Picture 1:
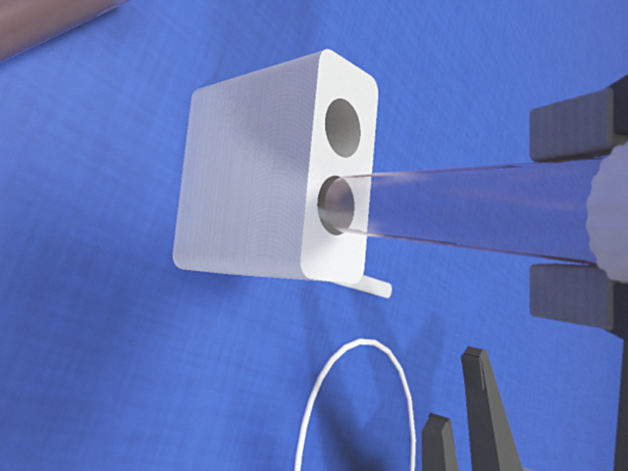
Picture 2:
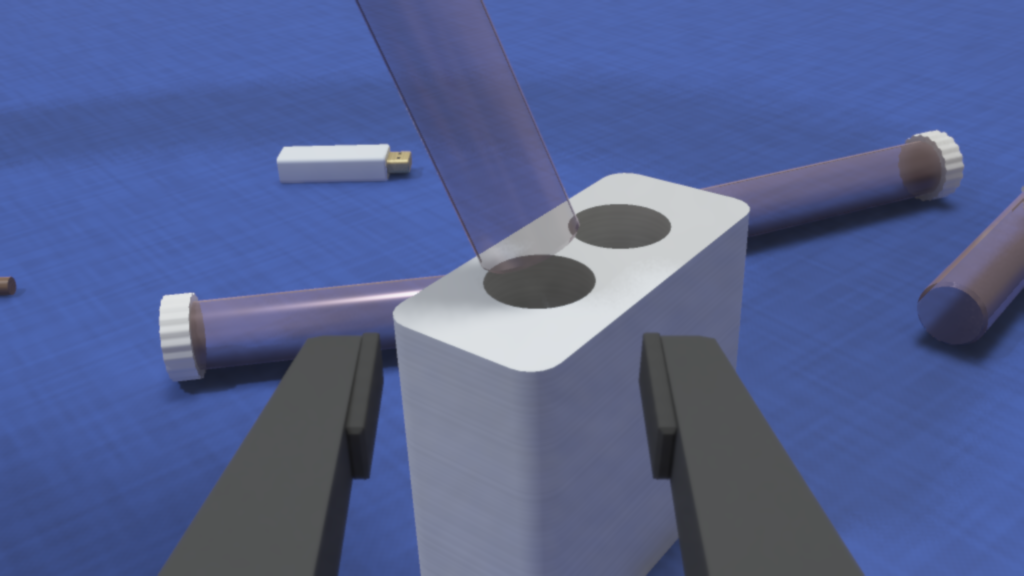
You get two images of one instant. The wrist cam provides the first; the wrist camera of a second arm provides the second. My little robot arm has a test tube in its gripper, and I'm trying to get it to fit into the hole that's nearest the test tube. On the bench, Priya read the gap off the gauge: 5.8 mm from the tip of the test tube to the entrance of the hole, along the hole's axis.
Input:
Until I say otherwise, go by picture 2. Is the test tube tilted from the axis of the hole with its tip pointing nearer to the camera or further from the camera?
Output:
nearer
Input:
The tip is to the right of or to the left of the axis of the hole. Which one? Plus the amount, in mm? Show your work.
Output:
Tip at [532, 248], hole at [539, 280]
Gap along the axis ≈ 5.8 mm
Pushed straight in, it lands at [533, 278]
Its miss has a component of 6.2 px to the left
Scale that way ≈ 5.78 px/mm
Offset = 6.2 / 5.78 = 1.1 mm
Final answer: left, 1.1 mm
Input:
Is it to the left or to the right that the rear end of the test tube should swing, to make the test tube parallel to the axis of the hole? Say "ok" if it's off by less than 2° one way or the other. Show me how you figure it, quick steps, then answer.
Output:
Tip at [532, 248]
30 mm back along its center line: [458, 87]
If it were straight, that would be at [527, 78]
The difference has a component of 69.8 px to the left
At about 6.3 px/mm, that's 69.8 / 6.3 = 11.1 mm
Its rear end leans asin(11.1 / 30) = 22° that way, so its tip points to the right
Final answer: right
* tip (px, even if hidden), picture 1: [348, 204]
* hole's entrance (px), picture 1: [336, 205]
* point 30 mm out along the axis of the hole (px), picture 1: [418, 201]
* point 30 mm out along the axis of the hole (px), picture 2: [535, 114]
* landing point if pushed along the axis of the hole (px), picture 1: [334, 204]
